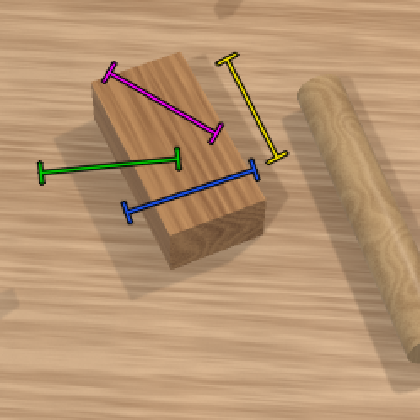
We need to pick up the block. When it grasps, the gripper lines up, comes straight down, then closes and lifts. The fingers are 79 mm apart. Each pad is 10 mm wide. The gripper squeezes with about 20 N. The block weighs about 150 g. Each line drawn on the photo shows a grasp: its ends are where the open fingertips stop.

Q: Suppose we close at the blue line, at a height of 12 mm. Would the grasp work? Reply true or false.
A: true
